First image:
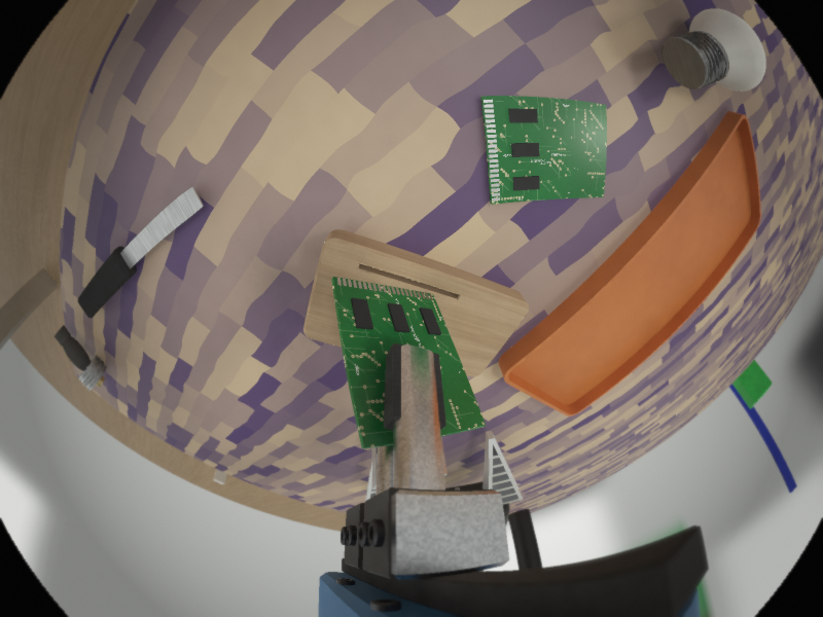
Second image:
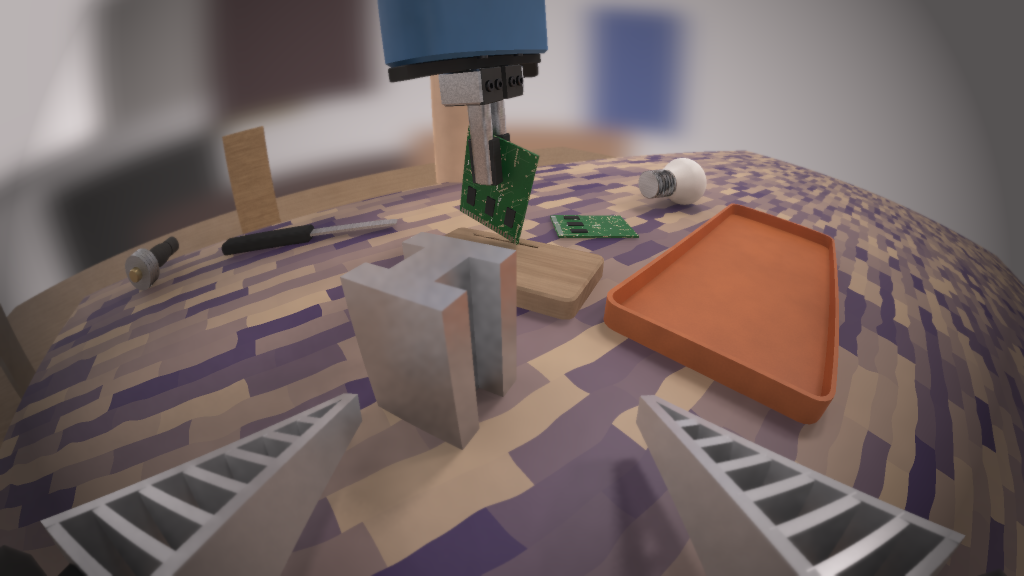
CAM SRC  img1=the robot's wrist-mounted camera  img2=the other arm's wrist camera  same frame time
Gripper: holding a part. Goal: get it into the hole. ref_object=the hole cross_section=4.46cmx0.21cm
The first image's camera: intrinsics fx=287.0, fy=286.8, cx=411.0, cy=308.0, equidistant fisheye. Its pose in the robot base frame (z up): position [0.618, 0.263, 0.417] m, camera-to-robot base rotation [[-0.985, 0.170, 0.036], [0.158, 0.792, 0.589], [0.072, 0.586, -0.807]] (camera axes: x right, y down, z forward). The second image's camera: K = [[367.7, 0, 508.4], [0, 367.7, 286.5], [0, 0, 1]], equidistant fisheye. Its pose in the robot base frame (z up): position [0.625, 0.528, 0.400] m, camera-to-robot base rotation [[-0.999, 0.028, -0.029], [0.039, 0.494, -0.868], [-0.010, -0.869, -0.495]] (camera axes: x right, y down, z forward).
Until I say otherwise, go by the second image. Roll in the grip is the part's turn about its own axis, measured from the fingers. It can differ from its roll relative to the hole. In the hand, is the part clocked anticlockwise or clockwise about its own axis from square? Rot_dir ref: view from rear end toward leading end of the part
clockwise
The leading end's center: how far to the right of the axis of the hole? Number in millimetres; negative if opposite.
-9
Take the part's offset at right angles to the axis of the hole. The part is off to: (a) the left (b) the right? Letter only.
a
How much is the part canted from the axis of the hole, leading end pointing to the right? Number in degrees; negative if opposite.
-9
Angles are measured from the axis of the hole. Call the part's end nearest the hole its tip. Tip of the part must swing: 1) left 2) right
2
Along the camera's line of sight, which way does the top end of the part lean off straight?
Toward the camera
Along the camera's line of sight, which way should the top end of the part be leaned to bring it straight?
Away from the camera
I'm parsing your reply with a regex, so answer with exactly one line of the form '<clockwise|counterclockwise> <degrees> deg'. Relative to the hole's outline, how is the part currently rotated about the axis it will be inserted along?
clockwise 5 deg
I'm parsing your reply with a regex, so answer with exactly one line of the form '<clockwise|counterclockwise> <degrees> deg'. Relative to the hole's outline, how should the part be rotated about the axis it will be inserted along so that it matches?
counterclockwise 5 deg
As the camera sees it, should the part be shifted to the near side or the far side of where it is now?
the near side
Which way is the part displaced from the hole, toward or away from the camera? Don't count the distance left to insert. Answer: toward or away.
away
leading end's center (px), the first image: (386, 286)
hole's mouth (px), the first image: (410, 282)
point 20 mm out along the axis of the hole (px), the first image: (414, 311)
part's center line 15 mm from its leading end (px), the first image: (396, 317)
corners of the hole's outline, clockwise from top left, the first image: (359, 264), (459, 295), (457, 299), (358, 268)
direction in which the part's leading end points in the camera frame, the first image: [-0.27, -0.78, 0.57]
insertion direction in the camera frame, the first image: [-0.07, -0.59, 0.81]
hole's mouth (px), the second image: (503, 240)
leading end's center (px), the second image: (488, 226)
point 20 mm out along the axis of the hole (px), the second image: (503, 208)
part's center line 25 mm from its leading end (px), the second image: (493, 192)
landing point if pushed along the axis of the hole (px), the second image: (488, 237)
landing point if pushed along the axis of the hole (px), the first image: (386, 277)
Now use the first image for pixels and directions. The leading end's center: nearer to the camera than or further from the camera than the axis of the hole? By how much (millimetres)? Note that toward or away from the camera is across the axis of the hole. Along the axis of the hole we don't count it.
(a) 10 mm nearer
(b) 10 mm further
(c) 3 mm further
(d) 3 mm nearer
d
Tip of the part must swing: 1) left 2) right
2
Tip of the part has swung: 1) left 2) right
1
